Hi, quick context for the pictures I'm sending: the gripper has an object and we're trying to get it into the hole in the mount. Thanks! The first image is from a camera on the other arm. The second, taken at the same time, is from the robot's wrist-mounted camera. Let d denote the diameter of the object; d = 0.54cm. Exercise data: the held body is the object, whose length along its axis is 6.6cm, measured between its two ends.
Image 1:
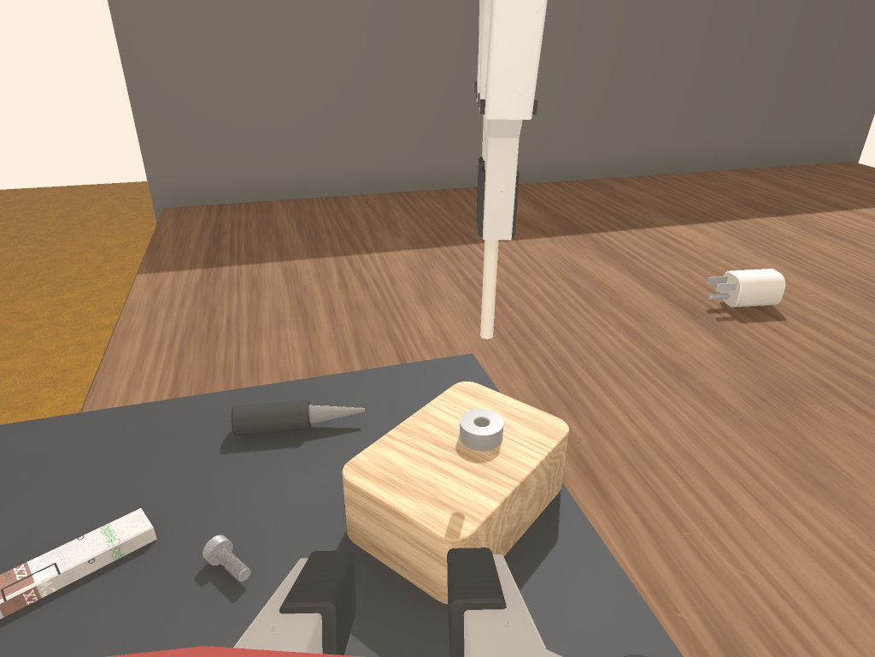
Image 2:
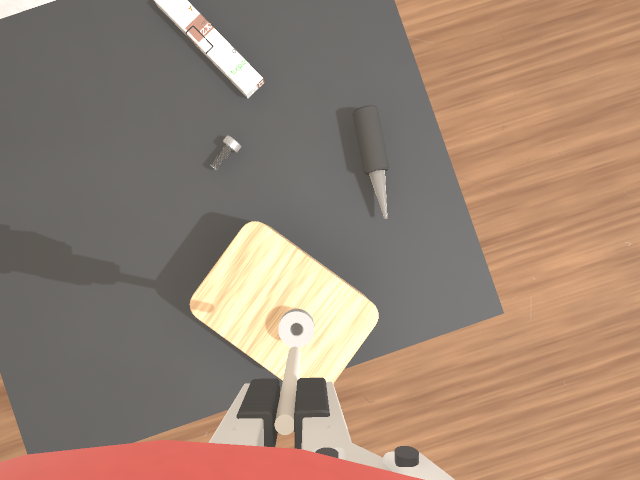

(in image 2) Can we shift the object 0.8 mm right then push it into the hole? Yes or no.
No. That move goes the wrong way. Shift the object 0.8 mm left. Then guide it straight in.

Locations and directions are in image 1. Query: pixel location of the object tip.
[486, 335]

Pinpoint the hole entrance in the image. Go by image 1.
[481, 421]

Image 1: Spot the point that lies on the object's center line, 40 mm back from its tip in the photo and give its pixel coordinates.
[491, 245]

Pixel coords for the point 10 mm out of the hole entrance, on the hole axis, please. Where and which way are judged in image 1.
[482, 403]

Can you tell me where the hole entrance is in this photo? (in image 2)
[296, 329]

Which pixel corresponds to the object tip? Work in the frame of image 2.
[294, 352]

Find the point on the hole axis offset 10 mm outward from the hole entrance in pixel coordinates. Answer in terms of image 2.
[295, 333]

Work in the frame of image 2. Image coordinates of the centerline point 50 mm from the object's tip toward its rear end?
[288, 400]

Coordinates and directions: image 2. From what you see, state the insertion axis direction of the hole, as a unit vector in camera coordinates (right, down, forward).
[0.00, 0.01, 1.00]

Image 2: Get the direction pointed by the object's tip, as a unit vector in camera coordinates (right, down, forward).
[-0.01, 0.01, 1.00]

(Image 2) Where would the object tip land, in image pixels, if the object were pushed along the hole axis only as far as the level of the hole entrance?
[297, 329]

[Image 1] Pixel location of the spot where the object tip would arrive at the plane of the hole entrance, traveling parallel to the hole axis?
[482, 420]
